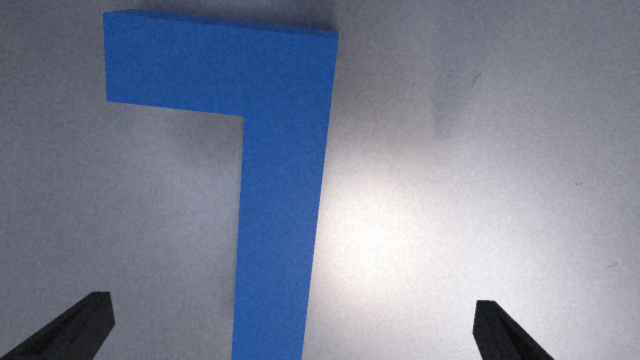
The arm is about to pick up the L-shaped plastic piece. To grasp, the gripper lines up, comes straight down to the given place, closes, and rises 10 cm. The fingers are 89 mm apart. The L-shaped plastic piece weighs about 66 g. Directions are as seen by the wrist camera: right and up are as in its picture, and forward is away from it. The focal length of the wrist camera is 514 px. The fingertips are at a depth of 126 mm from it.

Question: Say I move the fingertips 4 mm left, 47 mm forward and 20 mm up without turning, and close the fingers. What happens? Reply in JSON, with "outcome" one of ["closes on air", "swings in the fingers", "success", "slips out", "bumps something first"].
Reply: {"outcome": "success"}
